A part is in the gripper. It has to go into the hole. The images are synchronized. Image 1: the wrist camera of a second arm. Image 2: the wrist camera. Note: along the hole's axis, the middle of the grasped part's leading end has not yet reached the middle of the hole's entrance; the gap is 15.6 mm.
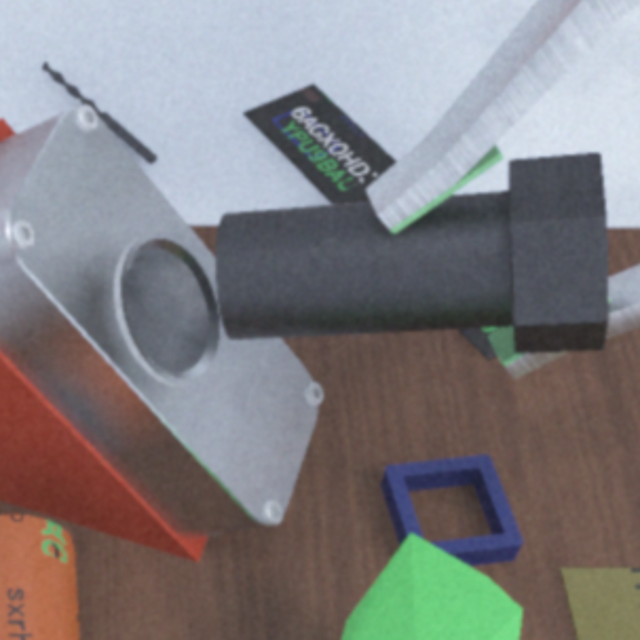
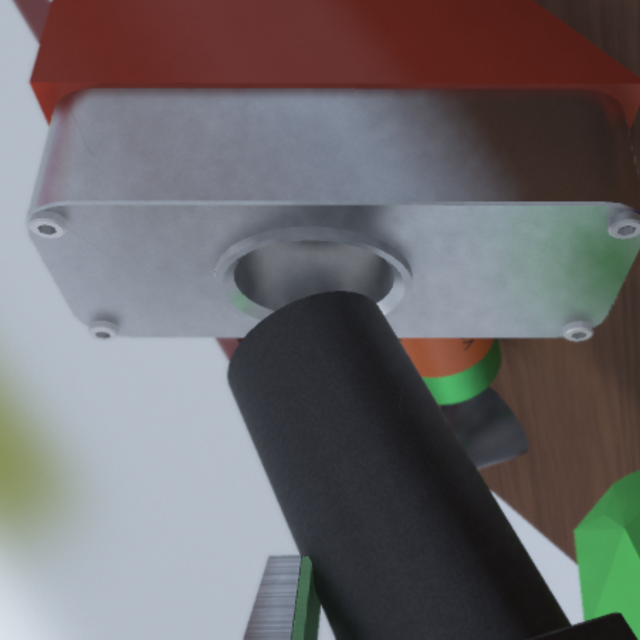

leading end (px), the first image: [229, 276]
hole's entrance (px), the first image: [174, 308]
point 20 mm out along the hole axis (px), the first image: [238, 288]
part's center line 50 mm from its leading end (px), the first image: [446, 262]
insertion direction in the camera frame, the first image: [-0.70, 0.18, 0.69]
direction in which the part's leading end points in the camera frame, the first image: [-0.94, 0.03, 0.33]
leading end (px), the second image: [307, 351]
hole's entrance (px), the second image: [314, 289]
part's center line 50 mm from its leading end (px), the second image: [438, 608]
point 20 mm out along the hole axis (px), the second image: [310, 385]
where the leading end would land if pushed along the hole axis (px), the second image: [310, 276]
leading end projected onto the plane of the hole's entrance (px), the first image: [179, 293]
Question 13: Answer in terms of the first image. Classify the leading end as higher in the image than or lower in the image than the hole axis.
higher
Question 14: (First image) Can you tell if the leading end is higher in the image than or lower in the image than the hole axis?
higher
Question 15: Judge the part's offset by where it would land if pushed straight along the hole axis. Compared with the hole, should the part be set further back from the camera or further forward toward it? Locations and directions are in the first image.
Further forward
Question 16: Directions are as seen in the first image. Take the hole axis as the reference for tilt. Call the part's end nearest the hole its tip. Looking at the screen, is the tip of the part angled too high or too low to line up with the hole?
Too high
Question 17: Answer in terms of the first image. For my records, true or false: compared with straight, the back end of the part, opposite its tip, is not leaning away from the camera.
False
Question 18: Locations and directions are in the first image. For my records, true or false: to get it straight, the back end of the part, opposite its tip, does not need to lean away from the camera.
True
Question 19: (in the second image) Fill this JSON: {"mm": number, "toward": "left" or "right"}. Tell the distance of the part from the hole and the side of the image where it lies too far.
{"mm": 1, "toward": "left"}
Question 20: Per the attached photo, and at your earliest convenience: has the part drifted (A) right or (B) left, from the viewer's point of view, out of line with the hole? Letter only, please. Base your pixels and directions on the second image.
B
